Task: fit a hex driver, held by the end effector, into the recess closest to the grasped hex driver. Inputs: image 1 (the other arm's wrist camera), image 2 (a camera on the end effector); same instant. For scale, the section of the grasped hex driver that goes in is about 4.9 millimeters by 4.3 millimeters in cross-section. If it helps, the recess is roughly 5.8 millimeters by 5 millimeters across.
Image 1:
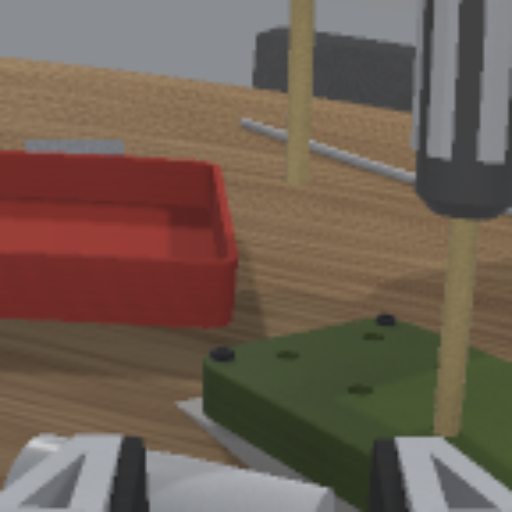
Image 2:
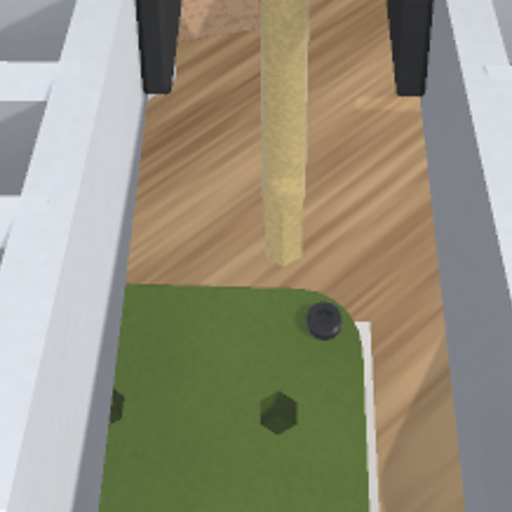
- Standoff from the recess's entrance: 36.5 mm
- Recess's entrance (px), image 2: (278, 412)
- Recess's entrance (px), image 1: (288, 355)
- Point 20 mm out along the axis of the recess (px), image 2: (278, 323)
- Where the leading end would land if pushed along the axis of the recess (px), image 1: (291, 353)
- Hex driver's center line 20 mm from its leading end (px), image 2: (283, 132)
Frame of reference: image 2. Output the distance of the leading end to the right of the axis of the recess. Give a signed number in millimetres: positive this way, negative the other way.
0.6
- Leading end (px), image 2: (283, 249)
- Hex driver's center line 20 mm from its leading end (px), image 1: (300, 84)
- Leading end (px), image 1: (297, 183)
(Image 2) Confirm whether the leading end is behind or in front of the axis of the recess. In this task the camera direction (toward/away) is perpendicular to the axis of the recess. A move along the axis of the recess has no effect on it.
In front
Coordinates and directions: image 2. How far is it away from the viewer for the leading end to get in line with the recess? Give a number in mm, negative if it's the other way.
1.3
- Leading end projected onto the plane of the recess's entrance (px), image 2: (282, 422)
